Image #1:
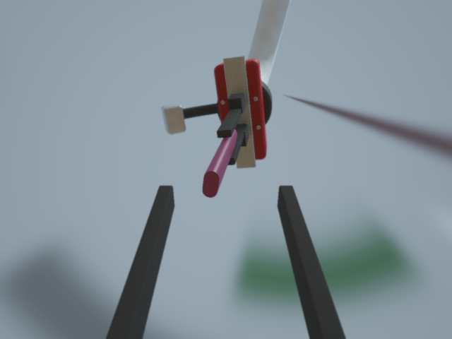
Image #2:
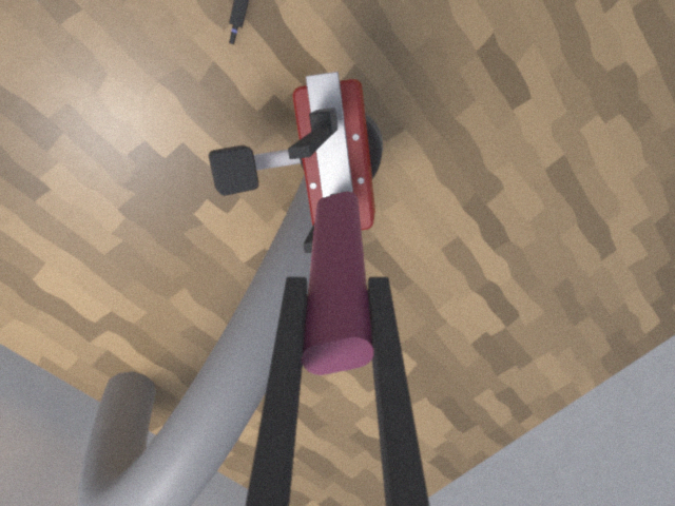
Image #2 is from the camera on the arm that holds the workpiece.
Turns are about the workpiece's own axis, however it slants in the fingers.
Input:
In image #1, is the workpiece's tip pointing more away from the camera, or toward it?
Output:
toward
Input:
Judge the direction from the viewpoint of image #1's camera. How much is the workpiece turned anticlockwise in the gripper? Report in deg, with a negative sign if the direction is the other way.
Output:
-15.2
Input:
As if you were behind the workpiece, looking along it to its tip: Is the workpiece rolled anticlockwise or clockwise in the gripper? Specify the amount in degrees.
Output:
anticlockwise, 15.2°
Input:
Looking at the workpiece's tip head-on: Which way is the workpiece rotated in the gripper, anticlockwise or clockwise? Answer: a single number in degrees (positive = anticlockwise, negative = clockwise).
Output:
-15.2
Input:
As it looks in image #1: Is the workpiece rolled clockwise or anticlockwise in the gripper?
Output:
clockwise
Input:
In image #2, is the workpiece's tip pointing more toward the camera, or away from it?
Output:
away
